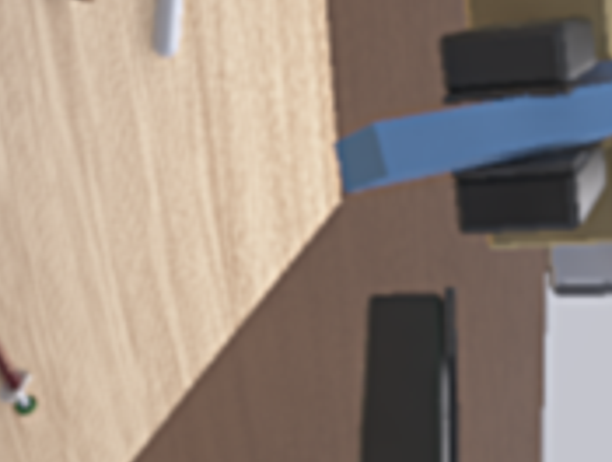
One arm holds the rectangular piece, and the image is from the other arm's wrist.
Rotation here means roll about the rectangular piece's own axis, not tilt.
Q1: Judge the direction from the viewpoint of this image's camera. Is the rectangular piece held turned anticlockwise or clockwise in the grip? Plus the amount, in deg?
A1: 16 degrees anticlockwise
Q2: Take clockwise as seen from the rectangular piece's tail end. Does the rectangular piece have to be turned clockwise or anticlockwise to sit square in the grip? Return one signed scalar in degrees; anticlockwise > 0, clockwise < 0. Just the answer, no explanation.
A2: +16
